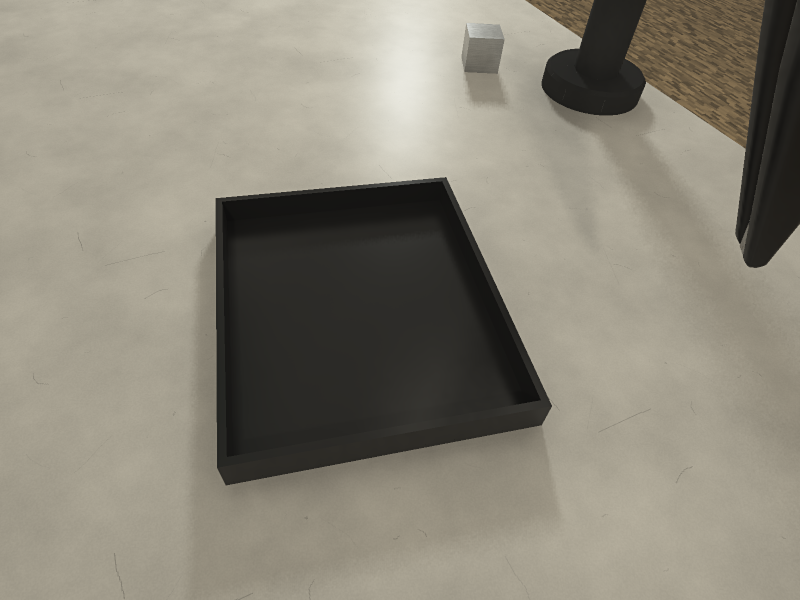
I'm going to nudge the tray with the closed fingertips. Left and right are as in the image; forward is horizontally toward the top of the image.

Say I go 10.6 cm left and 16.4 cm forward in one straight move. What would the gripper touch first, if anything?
Nothing
